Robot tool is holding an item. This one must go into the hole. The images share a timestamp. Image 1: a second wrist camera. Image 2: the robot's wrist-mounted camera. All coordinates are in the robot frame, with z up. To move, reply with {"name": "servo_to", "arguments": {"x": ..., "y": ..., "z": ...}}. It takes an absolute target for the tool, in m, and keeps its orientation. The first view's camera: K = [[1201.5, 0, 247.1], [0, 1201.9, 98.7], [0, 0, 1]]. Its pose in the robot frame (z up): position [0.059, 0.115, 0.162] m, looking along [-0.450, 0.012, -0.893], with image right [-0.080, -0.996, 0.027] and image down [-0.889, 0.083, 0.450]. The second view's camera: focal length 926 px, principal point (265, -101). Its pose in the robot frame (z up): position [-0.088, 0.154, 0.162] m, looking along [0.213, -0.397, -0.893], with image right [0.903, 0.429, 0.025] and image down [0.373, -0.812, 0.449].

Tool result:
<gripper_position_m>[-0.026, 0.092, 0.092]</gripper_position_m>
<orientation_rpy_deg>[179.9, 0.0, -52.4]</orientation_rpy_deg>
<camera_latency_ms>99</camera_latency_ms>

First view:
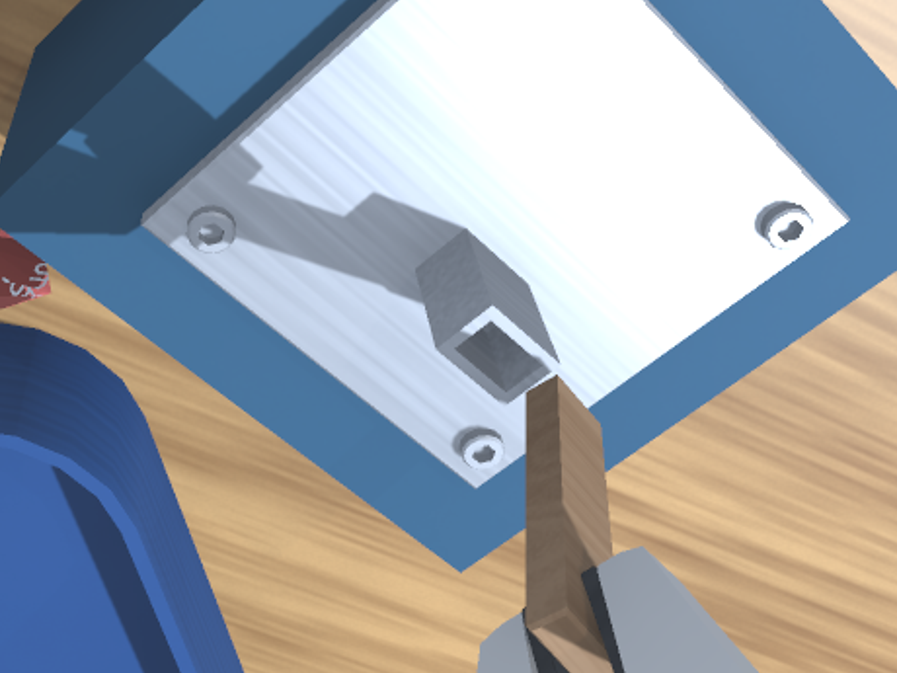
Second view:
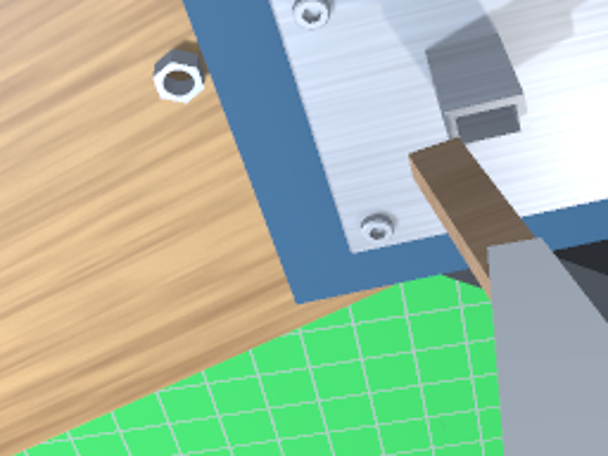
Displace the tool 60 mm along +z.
{"name": "servo_to", "arguments": {"x": -0.026, "y": 0.092, "z": 0.152}}
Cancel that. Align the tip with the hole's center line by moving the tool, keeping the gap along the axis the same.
{"name": "servo_to", "arguments": {"x": -0.021, "y": 0.098, "z": 0.092}}
